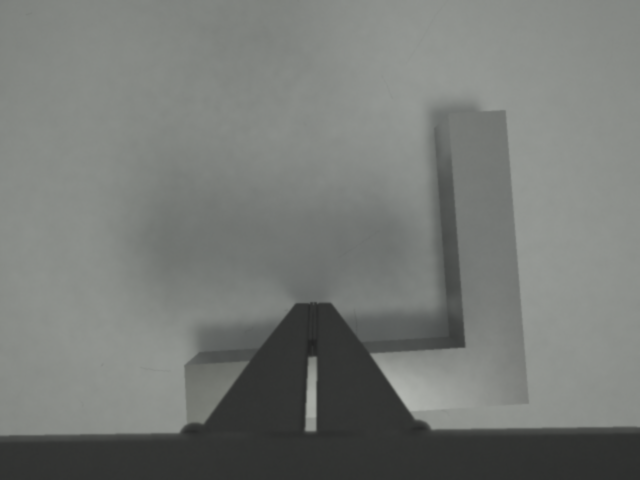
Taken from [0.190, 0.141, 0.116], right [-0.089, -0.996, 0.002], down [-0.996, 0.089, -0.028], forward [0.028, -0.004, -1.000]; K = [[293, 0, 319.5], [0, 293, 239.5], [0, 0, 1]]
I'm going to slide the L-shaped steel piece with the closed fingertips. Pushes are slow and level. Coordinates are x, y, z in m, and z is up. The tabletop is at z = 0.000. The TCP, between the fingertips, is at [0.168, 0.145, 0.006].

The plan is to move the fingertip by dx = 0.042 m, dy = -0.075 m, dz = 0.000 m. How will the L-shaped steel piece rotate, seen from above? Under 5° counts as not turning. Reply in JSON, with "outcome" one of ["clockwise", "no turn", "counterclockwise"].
{"outcome": "clockwise"}

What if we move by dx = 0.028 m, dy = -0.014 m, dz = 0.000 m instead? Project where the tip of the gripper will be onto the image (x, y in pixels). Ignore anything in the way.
[344, 231]
